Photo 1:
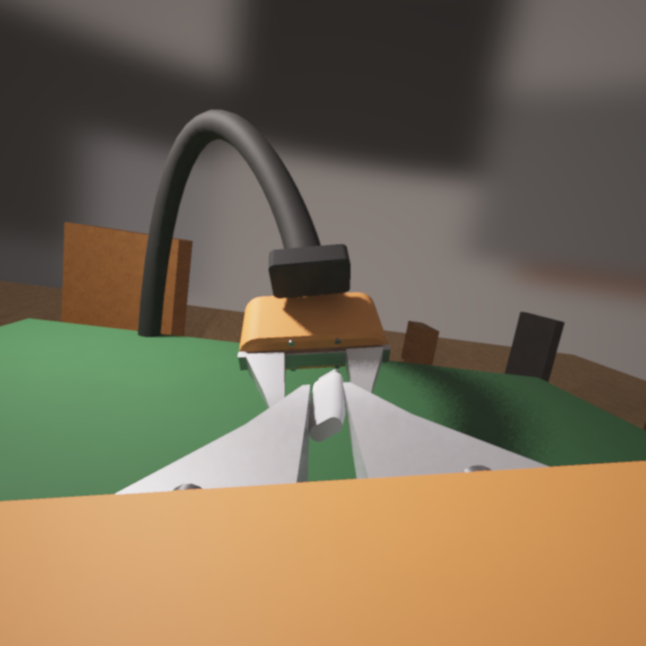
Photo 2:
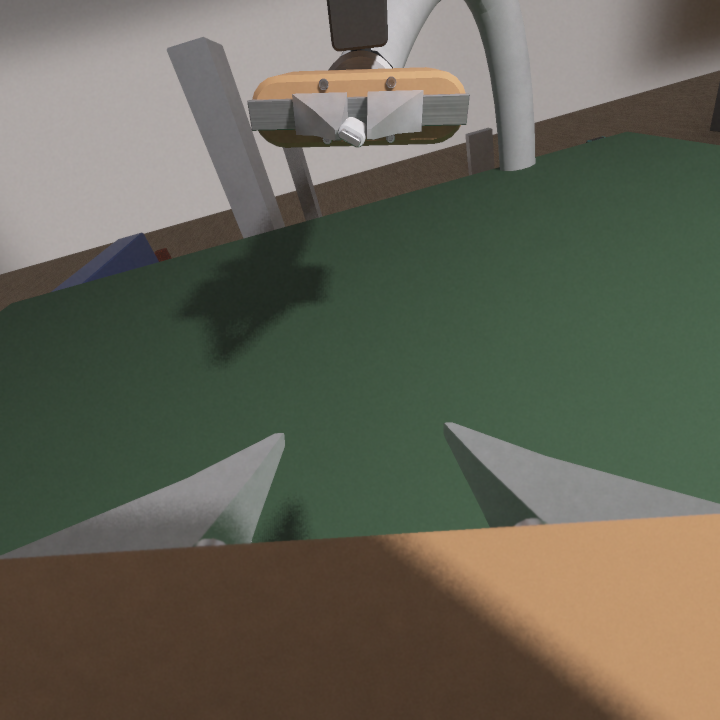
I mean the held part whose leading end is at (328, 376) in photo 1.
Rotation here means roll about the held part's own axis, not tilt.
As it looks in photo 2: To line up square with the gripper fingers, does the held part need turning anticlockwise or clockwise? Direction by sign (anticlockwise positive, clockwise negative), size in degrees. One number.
28
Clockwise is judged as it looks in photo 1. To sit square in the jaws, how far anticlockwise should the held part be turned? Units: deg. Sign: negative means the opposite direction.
-28
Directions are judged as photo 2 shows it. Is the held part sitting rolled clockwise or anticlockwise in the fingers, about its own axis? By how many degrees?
28° clockwise
